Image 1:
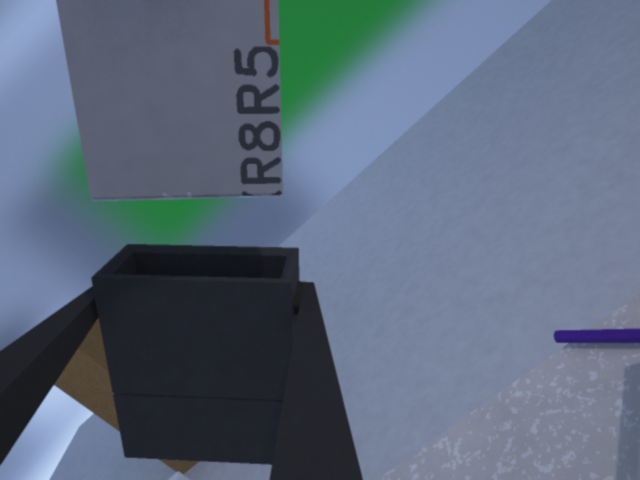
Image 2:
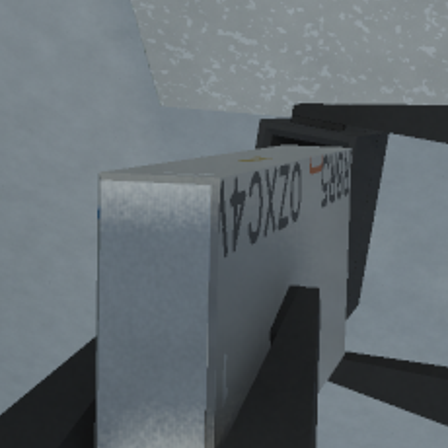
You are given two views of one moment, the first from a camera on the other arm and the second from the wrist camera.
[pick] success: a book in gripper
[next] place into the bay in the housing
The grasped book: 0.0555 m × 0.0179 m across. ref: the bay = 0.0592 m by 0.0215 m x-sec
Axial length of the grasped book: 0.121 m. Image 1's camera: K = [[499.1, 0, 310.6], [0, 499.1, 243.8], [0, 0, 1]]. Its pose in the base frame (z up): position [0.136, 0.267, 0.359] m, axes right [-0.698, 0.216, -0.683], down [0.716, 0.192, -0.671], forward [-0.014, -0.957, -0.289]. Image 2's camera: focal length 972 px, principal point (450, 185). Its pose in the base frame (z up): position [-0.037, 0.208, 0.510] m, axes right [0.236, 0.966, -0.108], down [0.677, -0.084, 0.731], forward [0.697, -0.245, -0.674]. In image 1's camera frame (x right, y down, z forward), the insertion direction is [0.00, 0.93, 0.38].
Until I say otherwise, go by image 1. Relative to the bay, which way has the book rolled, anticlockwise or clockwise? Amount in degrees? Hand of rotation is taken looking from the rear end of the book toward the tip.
8° anticlockwise
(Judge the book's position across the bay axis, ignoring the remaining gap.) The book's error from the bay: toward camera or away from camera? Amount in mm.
Toward camera, 13.9 mm.
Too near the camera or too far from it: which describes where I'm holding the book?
Too near the camera.
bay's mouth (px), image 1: (201, 260)
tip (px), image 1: (192, 191)
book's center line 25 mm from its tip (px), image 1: (185, 108)
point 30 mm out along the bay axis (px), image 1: (194, 179)
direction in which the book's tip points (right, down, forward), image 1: [0.00, 0.93, 0.38]
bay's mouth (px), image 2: (289, 238)
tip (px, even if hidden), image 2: (315, 249)
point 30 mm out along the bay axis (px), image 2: (264, 252)
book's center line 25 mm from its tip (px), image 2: (295, 264)
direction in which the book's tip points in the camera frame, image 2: [0.06, -0.08, 1.00]
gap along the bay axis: 29.7 mm
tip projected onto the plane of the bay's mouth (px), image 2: (335, 235)
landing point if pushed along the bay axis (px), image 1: (201, 277)
